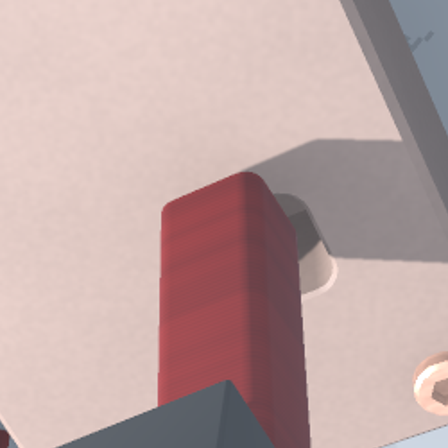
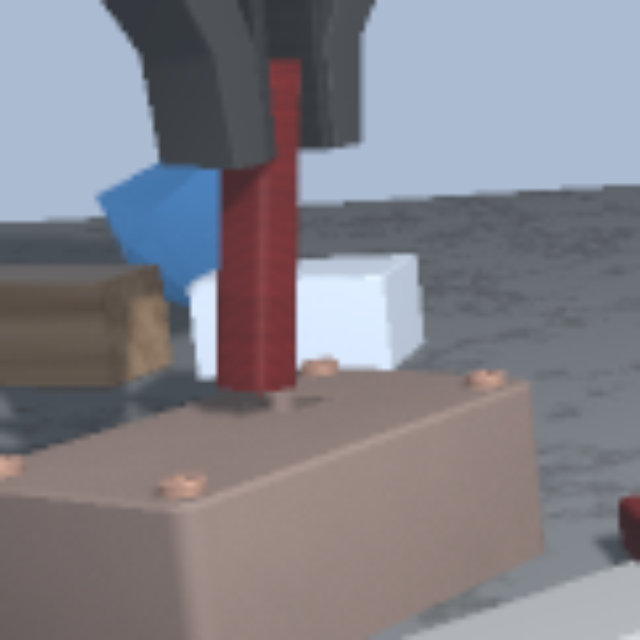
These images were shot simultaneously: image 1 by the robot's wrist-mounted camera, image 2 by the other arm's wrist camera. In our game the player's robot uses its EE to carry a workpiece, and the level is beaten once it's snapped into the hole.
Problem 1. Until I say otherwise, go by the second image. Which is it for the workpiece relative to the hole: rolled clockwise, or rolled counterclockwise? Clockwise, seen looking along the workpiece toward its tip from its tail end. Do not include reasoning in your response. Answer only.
Counterclockwise
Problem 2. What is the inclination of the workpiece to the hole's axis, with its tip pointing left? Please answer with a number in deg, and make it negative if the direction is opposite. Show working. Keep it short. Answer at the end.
Tip at (256, 387)
30 mm back along its center line: (259, 177)
If it were straight, that would be at (232, 178)
The difference has a component of 26.4 px right
At about 7.36 px/mm, that's 26.4 / 7.36 = 3.6 mm
Its tail end leans asin(3.6 / 30) = 7° that way, so its tip points left
Final answer: 7
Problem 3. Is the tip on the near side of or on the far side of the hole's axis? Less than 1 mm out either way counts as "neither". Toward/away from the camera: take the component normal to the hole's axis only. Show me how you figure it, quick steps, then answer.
The second image: tip at (256, 387), hole at (287, 402)
The first image: tip at (229, 225), hole at (261, 258)
Let g be the gap along the axis, d the offset away from the second image's camera, and s the offset to the right in the second image
s ≈ -4.1 mm
In the second image it looks 2.6 mm out along the axis: 0.98 g + 0.21 d = 2.6
In the first image it looks -2.4 mm across the axis (right is positive): 0.9 d - 0.43 s = -2.4
Solving: g = 3.6 mm, d = -4.6 mm
Final answer: Near side
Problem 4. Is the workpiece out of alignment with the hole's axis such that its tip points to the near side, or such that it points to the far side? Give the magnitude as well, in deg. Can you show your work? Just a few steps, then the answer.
If it were straight, the workpiece would be seen about 79° from end-on
It's seen about 82° from end-on
Its tail end leans 82 - 79 = 3° to the far side, so its tip points to the near side
Final answer: 3° to the near side
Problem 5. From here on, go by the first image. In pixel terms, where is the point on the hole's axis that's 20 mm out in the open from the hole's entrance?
(268, 411)
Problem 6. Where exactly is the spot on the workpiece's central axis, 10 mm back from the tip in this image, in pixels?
(231, 312)
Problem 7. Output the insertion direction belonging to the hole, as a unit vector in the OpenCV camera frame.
[0.07, -0.62, 0.78]
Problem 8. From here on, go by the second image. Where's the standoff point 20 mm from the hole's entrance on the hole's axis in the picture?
(272, 266)
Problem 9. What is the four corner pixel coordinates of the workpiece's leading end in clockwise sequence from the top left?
(212, 387), (252, 381), (300, 387), (260, 393)
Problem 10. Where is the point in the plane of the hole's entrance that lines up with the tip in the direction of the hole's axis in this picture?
(259, 411)
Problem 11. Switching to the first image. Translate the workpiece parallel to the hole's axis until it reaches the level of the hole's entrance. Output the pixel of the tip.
(228, 201)
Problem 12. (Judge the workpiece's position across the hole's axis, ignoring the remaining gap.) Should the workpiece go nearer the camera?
No
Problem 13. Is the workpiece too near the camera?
Yes
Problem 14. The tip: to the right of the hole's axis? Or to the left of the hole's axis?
Left
